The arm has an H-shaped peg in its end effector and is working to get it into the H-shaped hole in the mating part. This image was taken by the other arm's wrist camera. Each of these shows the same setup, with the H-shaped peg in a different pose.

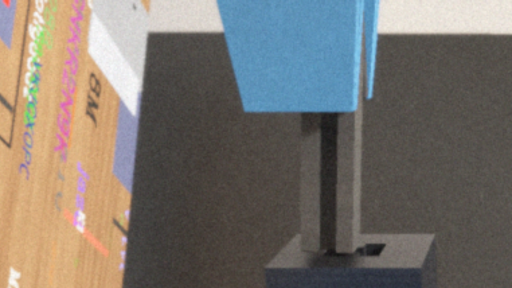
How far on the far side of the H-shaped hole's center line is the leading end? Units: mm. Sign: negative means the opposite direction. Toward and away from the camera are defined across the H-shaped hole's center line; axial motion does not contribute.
-2
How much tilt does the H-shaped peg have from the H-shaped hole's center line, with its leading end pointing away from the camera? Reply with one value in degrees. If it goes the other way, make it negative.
-4
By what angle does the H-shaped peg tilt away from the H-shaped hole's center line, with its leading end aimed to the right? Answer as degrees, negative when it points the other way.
-4
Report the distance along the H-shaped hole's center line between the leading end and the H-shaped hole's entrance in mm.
1 mm

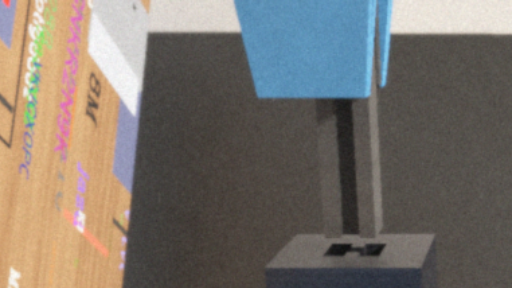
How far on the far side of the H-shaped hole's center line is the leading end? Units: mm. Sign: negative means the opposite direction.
0
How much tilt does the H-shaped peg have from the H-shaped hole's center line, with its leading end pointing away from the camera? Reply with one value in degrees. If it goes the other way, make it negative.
0
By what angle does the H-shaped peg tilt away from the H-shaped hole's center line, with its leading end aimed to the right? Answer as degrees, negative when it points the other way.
0
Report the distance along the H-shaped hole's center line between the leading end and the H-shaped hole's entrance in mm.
2 mm

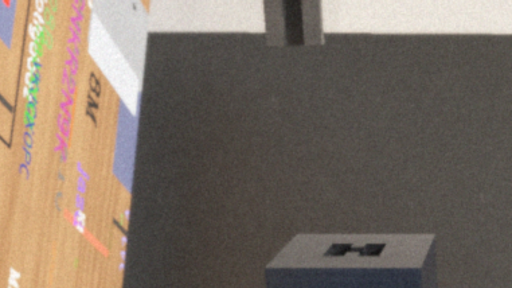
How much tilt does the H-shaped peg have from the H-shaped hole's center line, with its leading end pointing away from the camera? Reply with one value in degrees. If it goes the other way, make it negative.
0
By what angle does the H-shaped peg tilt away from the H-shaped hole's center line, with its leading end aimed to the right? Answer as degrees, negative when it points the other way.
0
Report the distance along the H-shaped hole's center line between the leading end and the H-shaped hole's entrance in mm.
28 mm

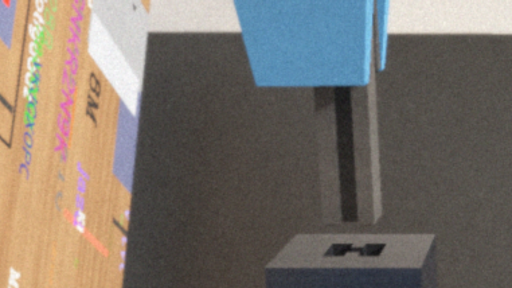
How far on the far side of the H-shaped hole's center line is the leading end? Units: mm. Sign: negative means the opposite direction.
0
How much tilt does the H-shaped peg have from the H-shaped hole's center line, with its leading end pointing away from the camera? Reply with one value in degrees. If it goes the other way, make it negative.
0
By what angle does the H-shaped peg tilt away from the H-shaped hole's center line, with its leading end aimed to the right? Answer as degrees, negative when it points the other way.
0
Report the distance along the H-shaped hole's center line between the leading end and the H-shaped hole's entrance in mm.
4 mm

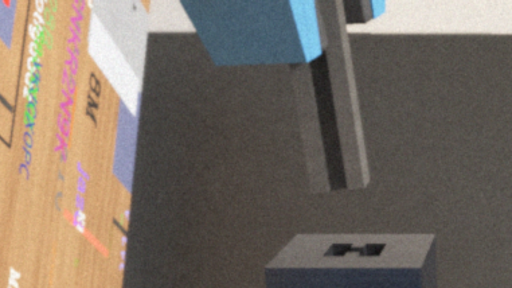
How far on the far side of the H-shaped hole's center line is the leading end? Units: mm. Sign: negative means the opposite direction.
-4
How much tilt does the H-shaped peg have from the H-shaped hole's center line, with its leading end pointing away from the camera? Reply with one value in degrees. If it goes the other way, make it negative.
-2
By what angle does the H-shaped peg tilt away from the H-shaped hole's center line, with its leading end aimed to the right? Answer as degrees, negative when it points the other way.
+6
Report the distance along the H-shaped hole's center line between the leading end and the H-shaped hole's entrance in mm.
9 mm

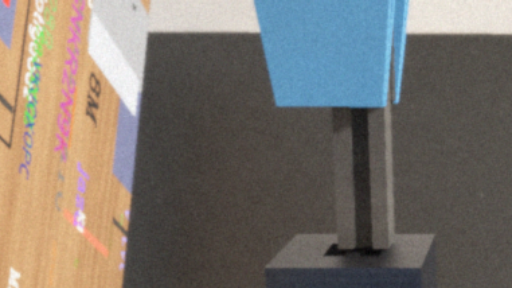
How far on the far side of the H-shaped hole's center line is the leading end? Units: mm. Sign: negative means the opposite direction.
+1
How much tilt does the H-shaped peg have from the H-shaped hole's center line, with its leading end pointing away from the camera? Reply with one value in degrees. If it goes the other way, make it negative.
-4
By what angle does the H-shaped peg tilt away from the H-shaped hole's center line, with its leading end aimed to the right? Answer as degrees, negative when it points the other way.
-1
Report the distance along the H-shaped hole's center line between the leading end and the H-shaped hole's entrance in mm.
0 mm

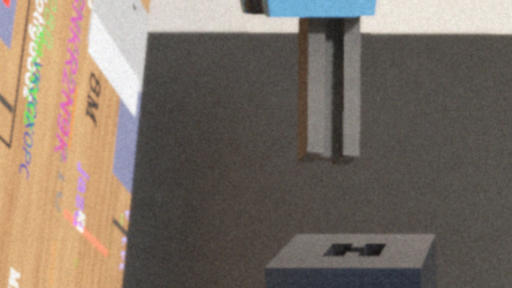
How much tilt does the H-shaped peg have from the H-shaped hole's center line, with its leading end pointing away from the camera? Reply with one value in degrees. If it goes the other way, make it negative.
-19
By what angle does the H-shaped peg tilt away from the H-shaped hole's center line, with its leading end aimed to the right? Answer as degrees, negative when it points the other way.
-4
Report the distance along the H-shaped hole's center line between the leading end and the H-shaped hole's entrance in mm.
13 mm
